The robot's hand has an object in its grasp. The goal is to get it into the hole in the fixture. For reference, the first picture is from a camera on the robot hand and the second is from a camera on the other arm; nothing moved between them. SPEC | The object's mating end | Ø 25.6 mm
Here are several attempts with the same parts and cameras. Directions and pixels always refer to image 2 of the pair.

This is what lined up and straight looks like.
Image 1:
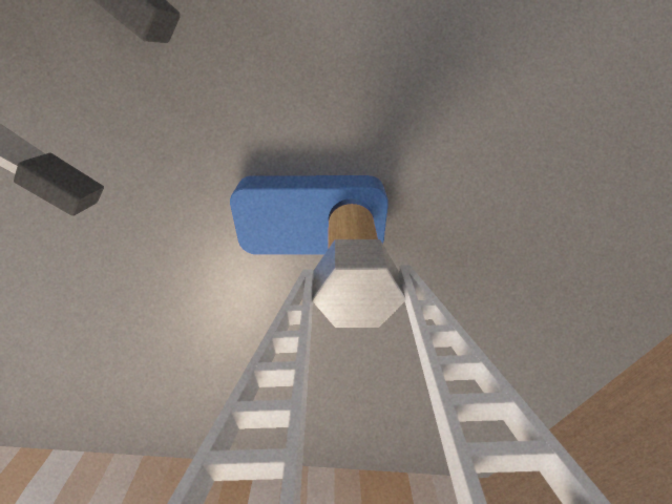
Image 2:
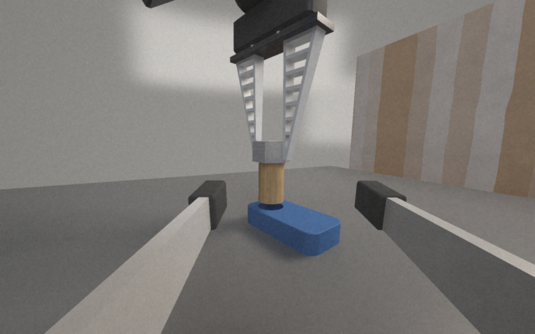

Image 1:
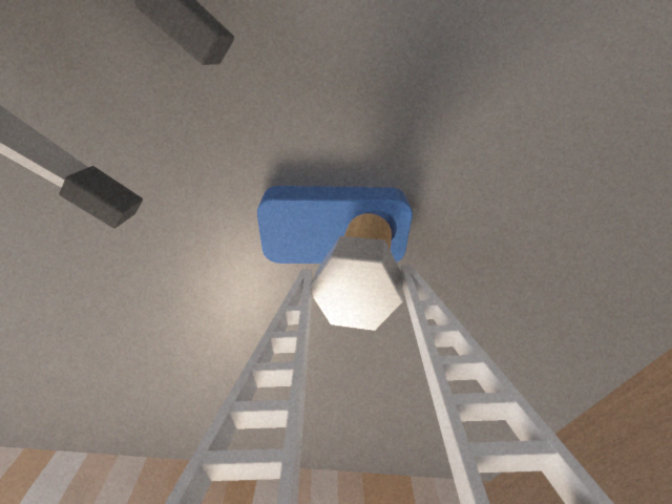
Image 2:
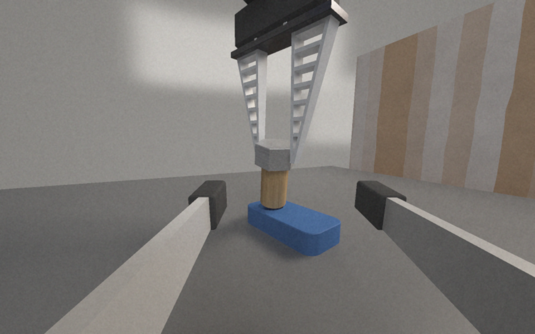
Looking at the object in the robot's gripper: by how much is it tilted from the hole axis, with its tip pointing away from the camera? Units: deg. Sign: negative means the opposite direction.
13.9
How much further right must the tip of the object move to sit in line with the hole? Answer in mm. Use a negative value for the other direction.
-2.2
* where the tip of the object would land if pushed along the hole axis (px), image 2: (272, 207)
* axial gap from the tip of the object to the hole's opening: 6.1 mm

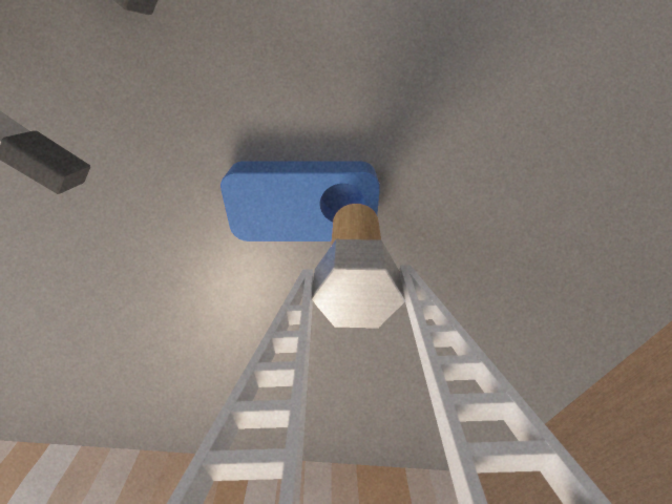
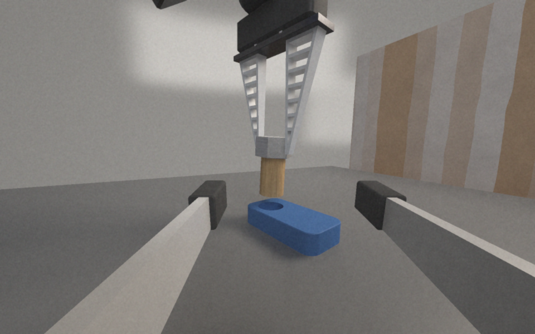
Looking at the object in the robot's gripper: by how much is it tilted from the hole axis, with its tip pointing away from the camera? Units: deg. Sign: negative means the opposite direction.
1.9
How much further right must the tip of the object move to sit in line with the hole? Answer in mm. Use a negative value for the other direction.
-0.4
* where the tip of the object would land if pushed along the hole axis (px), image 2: (271, 202)
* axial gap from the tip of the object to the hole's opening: 10.3 mm

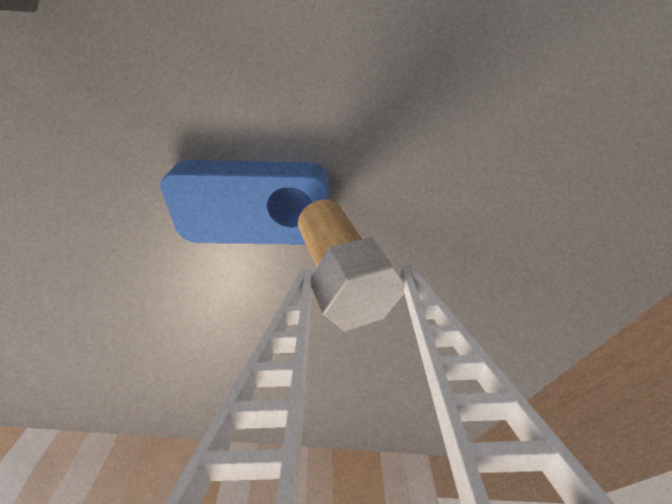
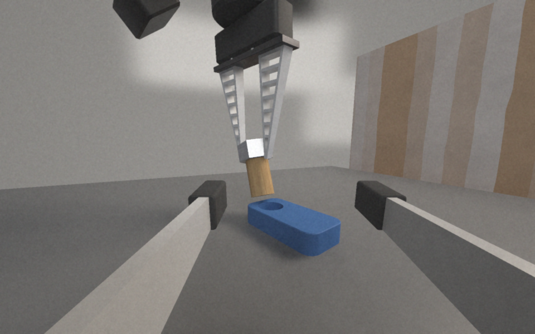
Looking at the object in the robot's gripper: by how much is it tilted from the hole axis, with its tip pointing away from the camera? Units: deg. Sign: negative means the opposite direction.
-16.9
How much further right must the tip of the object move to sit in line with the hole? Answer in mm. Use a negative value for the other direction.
8.6
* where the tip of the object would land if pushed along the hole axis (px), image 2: (262, 201)
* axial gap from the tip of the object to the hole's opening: 6.6 mm
